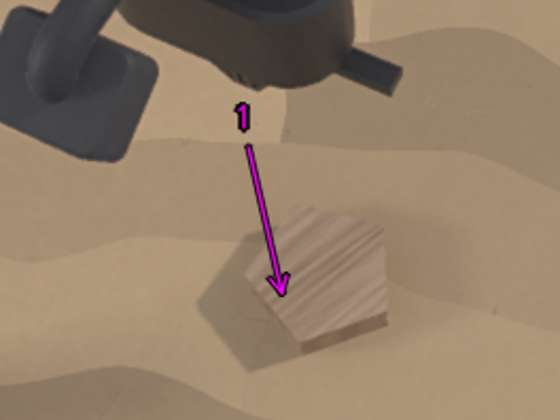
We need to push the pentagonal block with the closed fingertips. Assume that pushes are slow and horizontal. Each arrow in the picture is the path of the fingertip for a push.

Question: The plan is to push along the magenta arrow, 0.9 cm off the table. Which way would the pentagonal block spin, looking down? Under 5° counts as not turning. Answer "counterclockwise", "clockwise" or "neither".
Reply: counterclockwise

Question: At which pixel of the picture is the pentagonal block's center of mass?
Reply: (323, 278)

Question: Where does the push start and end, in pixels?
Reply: From (248, 146) to (281, 293)
